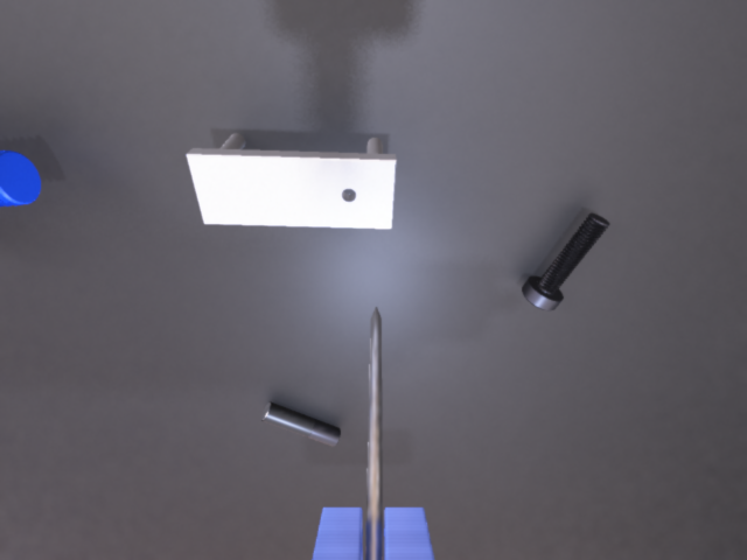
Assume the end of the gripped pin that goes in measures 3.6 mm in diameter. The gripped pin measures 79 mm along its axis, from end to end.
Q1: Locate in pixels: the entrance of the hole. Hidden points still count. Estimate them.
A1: (349, 195)

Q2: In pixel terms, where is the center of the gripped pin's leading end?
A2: (376, 307)

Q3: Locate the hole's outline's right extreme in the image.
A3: (356, 195)

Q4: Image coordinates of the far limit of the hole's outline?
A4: (348, 202)

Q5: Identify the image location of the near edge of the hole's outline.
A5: (349, 188)

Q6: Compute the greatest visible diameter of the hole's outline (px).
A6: 15

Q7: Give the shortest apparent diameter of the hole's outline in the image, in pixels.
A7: 14

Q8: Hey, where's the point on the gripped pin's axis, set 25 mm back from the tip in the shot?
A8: (375, 371)

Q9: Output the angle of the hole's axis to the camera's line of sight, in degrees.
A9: 26

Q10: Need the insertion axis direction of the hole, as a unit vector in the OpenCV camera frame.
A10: [0.00, -0.61, 0.79]

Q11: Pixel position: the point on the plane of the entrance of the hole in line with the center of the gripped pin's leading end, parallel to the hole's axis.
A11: (376, 300)

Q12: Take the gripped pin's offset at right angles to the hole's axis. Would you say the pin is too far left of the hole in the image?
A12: No

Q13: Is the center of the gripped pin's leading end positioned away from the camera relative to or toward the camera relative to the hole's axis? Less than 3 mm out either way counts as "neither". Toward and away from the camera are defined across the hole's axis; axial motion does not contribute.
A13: Away

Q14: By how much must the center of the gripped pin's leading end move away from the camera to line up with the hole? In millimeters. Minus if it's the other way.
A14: -38.4

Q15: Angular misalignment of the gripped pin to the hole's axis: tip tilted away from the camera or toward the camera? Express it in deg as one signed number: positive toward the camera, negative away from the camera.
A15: 7

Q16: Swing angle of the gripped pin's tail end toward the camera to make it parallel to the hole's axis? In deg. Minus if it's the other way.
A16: 7
